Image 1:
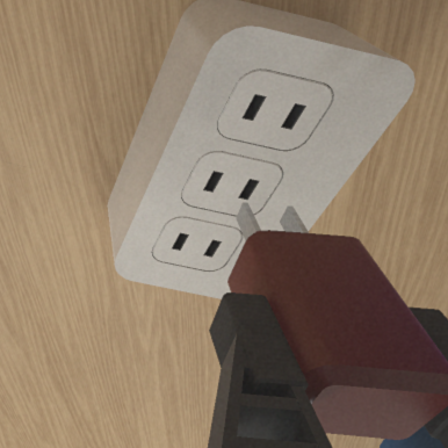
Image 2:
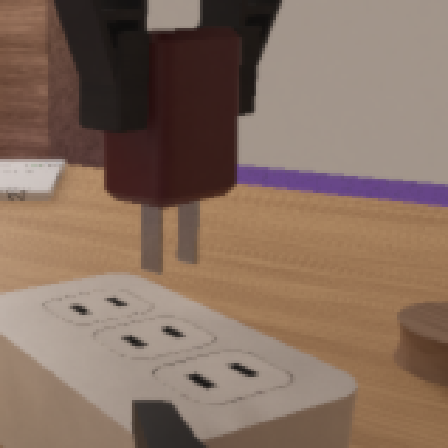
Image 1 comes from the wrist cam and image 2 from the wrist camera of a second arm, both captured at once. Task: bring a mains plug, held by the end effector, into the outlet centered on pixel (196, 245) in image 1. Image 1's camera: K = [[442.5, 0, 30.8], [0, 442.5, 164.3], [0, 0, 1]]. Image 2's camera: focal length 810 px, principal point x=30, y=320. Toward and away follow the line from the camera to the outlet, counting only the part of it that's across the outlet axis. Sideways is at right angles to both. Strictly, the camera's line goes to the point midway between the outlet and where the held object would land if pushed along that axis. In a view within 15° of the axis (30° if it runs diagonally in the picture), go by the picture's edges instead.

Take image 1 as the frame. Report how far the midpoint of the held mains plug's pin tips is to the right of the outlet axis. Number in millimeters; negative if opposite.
23.3
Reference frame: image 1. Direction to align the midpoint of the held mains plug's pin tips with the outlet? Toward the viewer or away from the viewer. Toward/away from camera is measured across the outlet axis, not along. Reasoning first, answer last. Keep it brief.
Image 1: tip at x=263, y=211, outlet at x=196, y=245
Image 2: tip at x=170, y=267, outlet at x=98, y=305
Let g be the gap along the axis, d the offset away from image 1's camera, and s the offset to the right in image 1
s ≈ 23.3 mm
In image 1 it looks -4.5 mm out along the axis: 0.71 g + 0.7 d - 0.06 s = -4.5
In image 2 it looks 18.2 mm across the axis (right is positive): -0.96 d - 0.29 s = 18.2
Solving: g = 21.3 mm, d = -26.0 mm
Answer: Away
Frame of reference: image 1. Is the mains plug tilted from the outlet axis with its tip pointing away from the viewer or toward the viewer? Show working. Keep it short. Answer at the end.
If it were straight, the mains plug would be seen about 44° from end-on
It's seen about 47° from end-on
Its back end leans 47 - 44 = 3° away from the viewer, so its tip points toward the viewer
Answer: Toward
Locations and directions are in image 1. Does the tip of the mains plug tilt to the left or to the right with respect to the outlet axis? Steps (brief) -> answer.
Tip at x=263, y=211
50 mm back along its center line: x=350, y=378
If it were straight, that would be at x=356, y=372
The difference has a component of 7.6 px to the left
At about 5.63 px/mm, that's 7.6 / 5.63 = 1.3 mm
Its back end leans asin(1.3 / 50) = 1° that way, so its tip points to the right
Answer: Right
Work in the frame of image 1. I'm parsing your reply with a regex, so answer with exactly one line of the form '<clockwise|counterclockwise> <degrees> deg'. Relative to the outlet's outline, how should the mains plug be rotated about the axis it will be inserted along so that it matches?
clockwise 10 deg
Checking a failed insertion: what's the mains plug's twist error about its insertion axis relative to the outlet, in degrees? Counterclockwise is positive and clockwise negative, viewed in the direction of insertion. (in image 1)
10°
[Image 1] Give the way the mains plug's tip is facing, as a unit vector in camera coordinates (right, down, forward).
[0.07, -0.59, 0.80]
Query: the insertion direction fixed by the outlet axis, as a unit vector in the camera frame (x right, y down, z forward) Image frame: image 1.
[0.07, -0.55, 0.83]
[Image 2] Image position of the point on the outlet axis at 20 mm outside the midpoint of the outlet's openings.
x=98, y=240
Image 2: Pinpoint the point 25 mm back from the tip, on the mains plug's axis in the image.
x=170, y=168
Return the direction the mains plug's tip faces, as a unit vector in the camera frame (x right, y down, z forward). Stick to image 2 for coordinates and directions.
[0.05, 0.95, 0.32]
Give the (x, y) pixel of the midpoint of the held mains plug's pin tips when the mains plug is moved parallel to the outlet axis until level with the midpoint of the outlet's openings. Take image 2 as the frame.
x=167, y=344
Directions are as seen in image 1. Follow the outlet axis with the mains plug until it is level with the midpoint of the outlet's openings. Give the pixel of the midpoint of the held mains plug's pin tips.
x=239, y=170
